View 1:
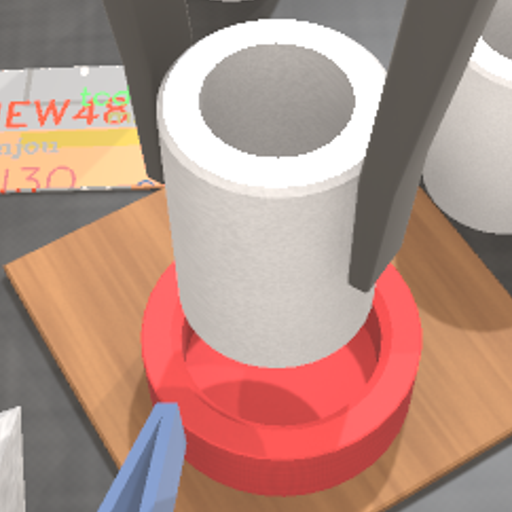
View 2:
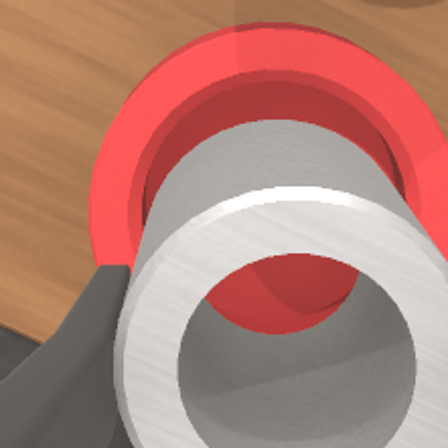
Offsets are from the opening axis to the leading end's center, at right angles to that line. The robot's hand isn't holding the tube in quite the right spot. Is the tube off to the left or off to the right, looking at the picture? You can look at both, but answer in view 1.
It's off to the left.

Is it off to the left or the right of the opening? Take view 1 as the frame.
left

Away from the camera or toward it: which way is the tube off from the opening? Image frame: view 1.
toward

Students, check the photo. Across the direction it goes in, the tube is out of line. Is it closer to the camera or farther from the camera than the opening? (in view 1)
Closer

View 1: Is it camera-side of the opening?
Yes.
